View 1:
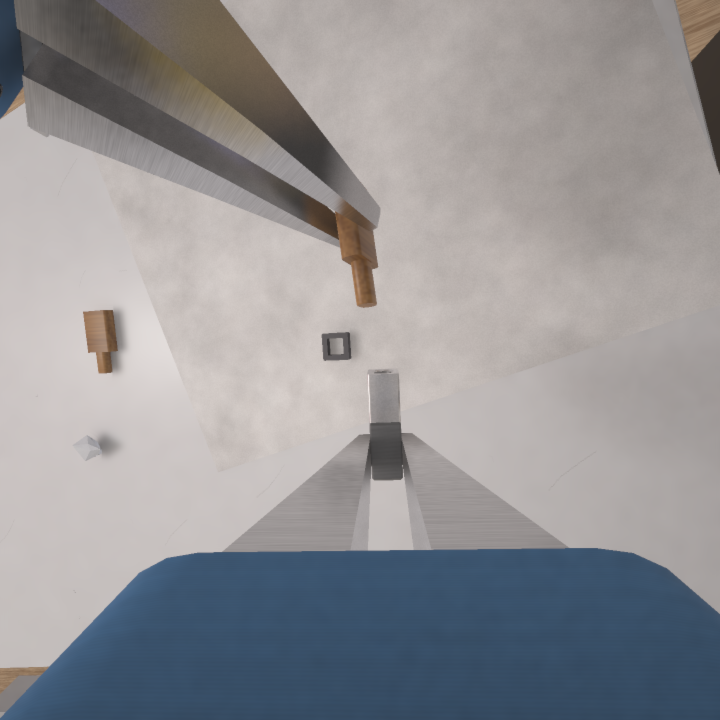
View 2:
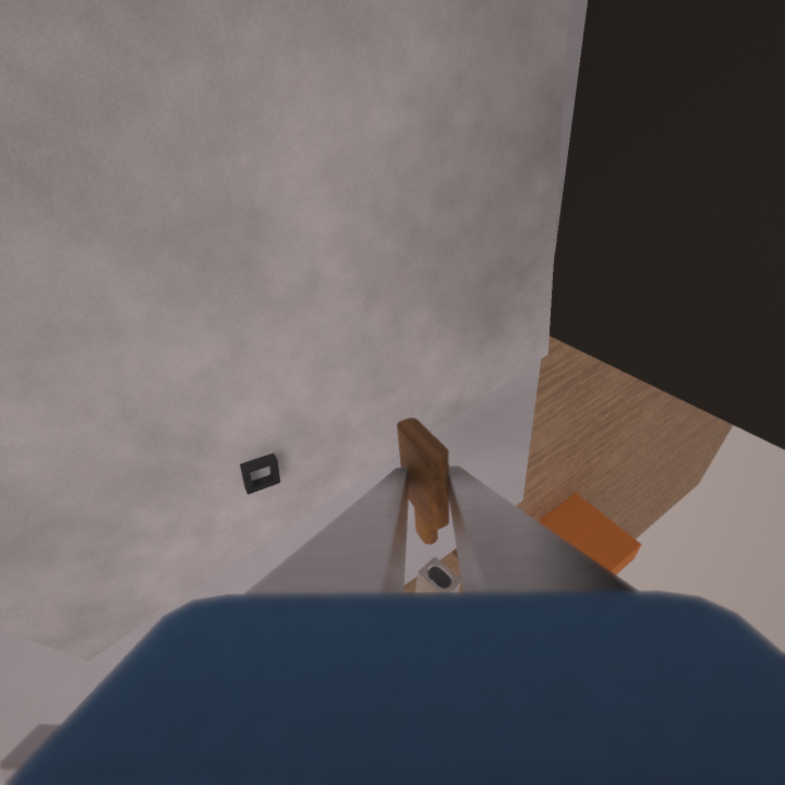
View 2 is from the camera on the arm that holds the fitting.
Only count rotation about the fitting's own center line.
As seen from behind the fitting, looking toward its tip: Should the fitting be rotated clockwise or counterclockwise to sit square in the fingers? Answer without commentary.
Clockwise

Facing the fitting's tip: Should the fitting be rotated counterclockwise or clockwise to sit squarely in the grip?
Counterclockwise
